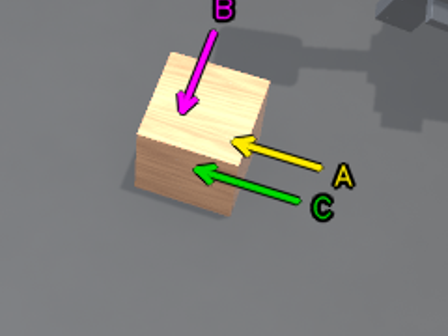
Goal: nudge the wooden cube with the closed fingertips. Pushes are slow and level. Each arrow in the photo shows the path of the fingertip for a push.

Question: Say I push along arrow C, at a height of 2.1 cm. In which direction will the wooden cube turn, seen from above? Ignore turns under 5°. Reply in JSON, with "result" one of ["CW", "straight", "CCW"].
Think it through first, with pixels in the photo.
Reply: The push goes from (297, 201) to (197, 169).
In the photo, it goes mostly left.
The center of mass is at (200, 135). Projected to the push's height, it's at (200, 141).
The push's line passes below the center of mass.
Pushing left, below the center of mass, turns it clockwise.
Answer: {"result": "CW"}
